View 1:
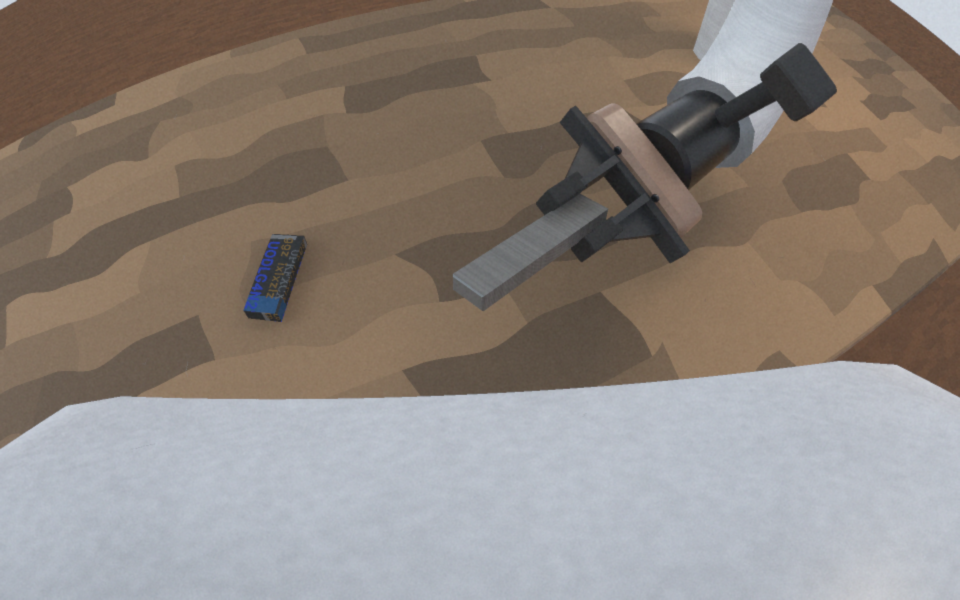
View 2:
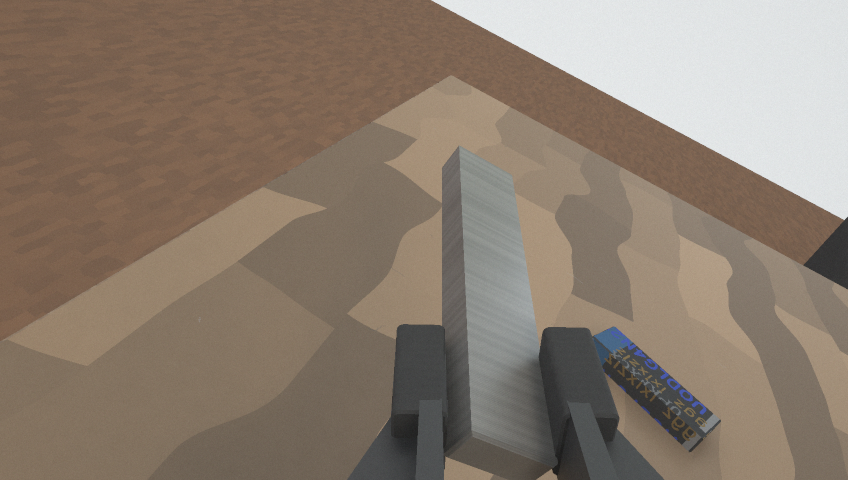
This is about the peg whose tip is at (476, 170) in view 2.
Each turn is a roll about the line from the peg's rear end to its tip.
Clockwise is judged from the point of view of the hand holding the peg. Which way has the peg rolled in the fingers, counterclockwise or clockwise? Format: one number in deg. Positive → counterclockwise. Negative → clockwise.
-31
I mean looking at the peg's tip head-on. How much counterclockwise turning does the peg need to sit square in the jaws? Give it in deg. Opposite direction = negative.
-31
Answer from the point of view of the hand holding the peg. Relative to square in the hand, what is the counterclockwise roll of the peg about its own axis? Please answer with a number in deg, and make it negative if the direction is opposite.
-31
